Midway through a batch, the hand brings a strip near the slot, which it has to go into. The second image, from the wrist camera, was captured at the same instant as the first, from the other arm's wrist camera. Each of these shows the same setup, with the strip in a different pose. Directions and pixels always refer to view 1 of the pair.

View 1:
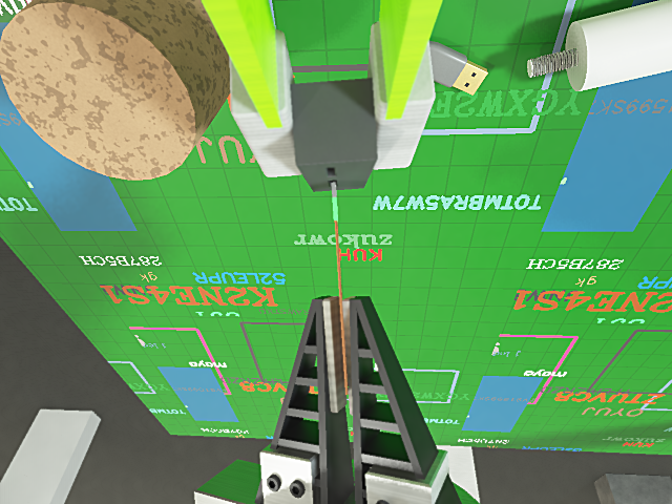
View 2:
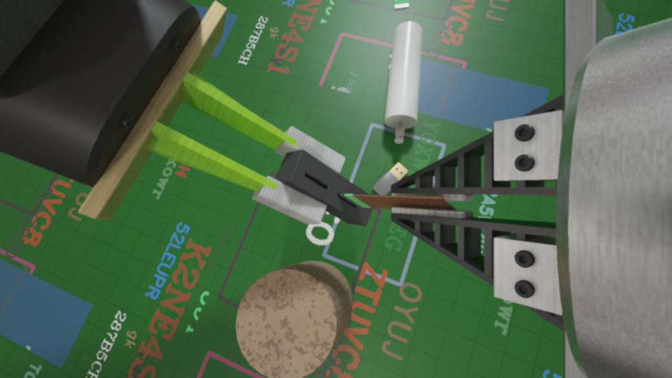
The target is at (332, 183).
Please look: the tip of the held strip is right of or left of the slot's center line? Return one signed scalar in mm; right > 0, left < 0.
0
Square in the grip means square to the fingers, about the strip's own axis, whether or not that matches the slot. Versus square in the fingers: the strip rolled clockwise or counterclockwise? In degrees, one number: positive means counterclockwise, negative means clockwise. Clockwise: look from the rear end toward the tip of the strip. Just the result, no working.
-26
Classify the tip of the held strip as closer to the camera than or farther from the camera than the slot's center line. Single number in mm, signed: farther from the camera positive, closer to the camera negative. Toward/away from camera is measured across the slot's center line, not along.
0
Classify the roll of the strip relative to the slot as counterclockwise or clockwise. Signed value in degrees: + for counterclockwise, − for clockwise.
0
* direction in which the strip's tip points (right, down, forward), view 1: [-0.06, -1.00, -0.04]

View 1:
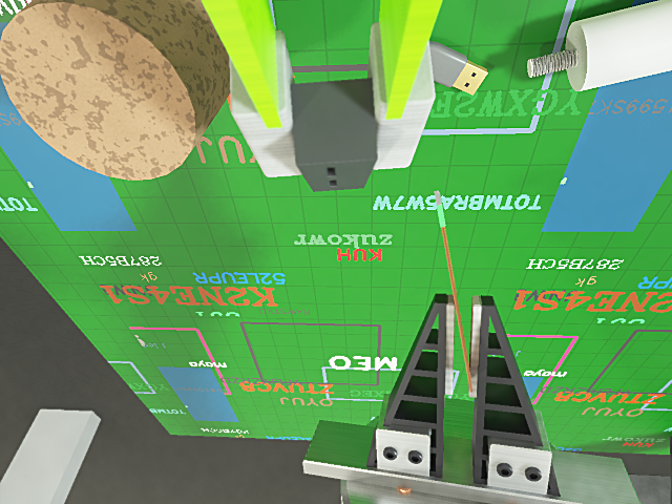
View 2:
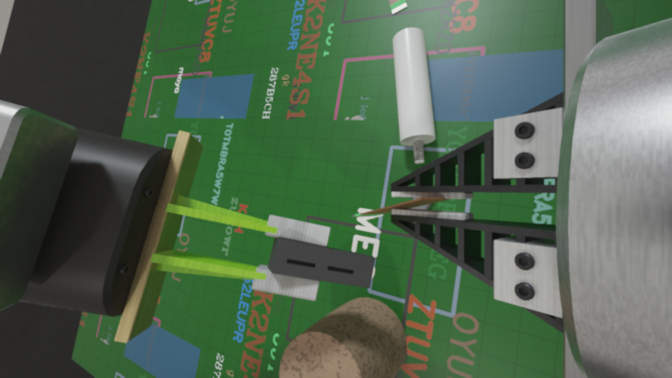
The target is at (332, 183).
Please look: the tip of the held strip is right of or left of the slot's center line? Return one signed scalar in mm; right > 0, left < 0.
29
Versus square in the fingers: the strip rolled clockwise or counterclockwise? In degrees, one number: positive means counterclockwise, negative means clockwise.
1
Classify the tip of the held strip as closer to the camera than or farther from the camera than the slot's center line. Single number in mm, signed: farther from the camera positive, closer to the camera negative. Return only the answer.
8
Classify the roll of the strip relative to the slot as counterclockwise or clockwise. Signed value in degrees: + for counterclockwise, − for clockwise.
15
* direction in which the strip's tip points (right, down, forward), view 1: [-0.18, -0.98, -0.03]

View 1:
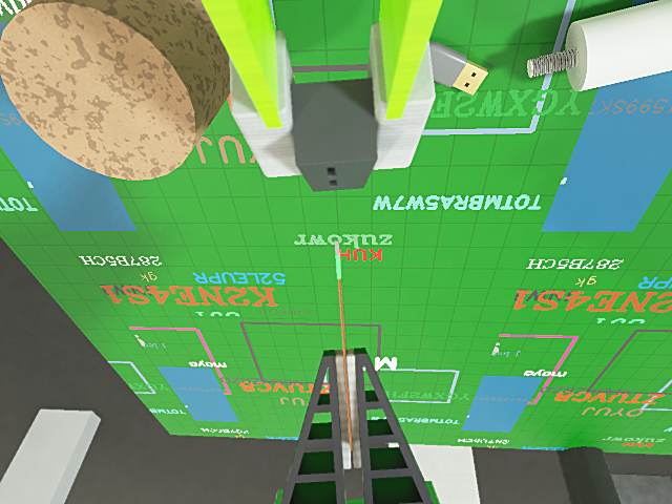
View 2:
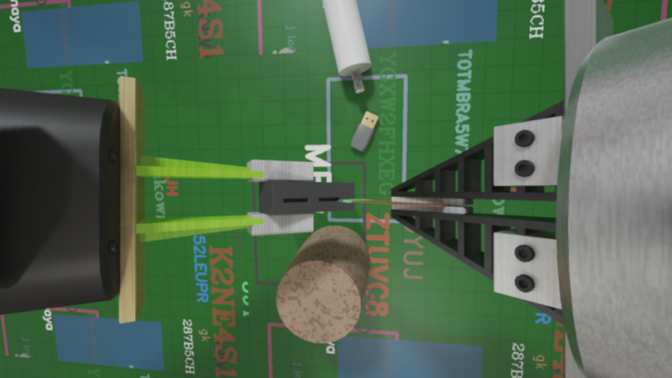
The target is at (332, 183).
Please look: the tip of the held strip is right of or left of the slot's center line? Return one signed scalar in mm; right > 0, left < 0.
0
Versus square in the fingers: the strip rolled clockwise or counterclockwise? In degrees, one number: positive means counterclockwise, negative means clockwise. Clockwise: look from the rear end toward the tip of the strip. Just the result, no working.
0
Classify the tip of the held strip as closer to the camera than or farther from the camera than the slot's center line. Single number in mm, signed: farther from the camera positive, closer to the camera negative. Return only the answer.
0
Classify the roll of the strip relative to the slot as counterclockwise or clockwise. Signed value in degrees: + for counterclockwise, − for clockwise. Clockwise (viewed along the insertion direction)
0
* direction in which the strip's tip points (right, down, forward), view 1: [-0.07, -1.00, -0.04]

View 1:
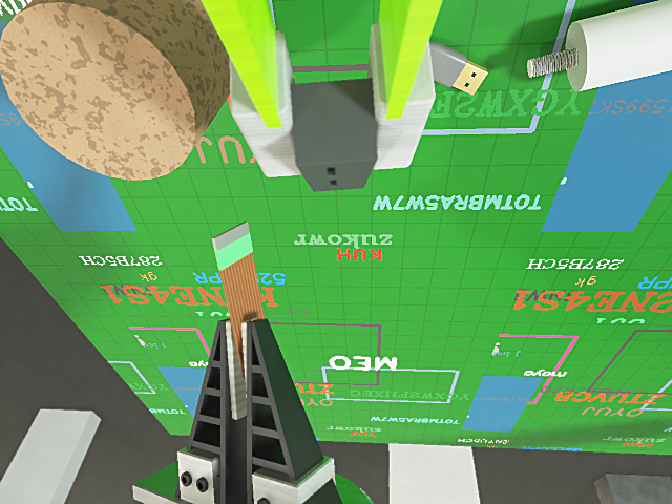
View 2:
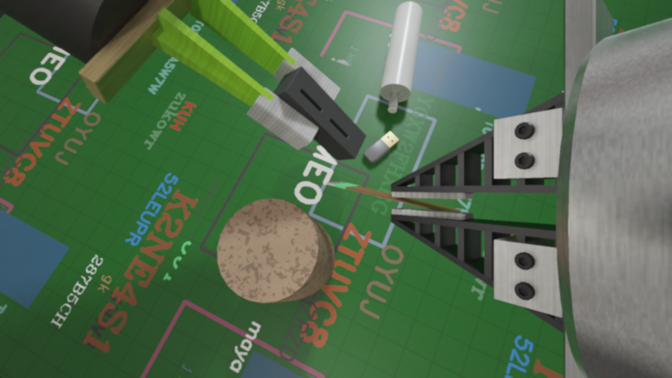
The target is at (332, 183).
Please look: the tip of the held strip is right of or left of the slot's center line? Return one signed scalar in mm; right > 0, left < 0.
-30
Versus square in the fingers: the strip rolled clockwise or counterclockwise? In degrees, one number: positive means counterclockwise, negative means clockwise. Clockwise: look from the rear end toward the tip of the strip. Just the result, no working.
2
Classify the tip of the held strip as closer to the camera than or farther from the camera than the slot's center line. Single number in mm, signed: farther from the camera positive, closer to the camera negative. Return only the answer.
9
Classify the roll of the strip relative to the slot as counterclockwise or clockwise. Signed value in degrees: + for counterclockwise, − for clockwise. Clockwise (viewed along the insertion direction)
32
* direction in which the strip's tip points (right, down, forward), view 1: [-0.08, -0.90, -0.42]
